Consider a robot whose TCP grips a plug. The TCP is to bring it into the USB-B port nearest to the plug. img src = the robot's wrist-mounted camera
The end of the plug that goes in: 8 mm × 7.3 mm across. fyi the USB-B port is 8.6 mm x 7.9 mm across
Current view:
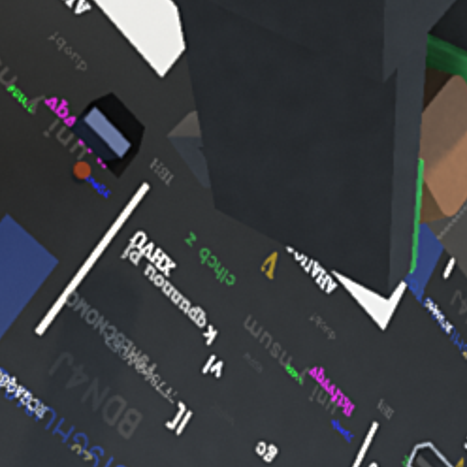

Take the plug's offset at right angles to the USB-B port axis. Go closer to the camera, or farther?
Closer.

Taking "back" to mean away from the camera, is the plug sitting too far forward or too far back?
too far back

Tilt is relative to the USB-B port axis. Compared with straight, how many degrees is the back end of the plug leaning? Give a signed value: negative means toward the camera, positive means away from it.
-4.2°

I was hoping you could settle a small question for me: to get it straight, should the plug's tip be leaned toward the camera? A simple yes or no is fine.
Yes

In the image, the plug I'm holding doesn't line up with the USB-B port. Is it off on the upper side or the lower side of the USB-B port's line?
lower

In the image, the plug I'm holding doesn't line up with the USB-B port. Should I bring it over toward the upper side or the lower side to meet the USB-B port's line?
upper

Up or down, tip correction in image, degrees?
Down 8.0°

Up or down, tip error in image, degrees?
Up 8.0°

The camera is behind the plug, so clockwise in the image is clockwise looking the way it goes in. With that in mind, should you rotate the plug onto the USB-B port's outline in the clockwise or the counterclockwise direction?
Rotate it in the counterclockwise direction.
